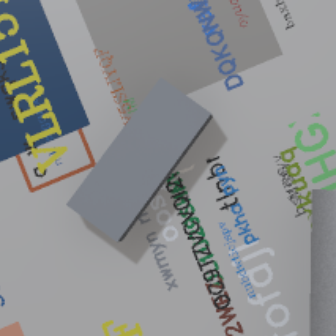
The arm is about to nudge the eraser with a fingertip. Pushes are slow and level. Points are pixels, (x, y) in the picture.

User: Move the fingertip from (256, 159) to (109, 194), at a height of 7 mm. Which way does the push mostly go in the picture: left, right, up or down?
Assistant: left

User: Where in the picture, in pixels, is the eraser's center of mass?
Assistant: (141, 159)

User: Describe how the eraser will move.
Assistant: It slides, and turns clockwise by about 20° (seen from above).
